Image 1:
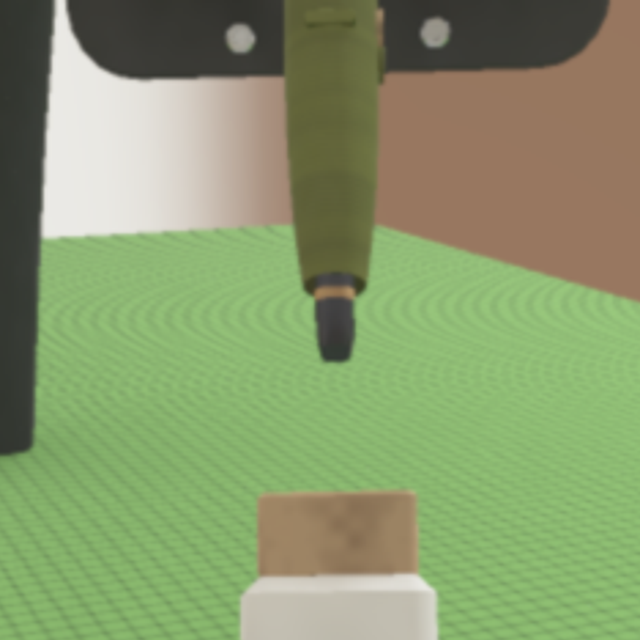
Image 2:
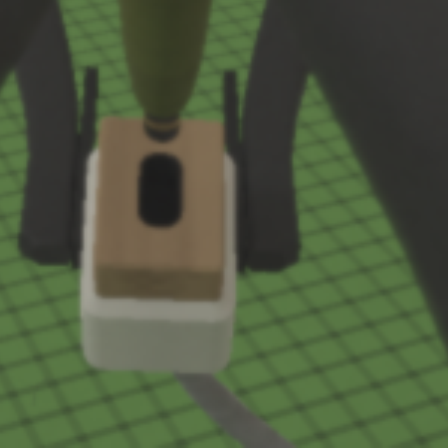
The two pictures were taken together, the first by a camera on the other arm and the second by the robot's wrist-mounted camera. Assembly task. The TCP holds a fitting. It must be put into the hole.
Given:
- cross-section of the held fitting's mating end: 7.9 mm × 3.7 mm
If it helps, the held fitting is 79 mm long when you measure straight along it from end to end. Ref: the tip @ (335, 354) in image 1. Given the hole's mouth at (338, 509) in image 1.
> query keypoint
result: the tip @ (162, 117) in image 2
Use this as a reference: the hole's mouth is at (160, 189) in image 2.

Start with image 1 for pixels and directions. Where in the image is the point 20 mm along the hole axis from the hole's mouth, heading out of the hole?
(335, 301)
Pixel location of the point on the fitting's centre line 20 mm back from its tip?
(332, 149)
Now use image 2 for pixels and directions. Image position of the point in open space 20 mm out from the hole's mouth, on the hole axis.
(162, 90)
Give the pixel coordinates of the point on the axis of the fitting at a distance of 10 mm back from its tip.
(163, 63)
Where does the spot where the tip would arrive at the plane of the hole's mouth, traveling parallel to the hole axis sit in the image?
(160, 189)
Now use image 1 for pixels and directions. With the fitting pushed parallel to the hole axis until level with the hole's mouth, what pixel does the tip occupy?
(338, 509)
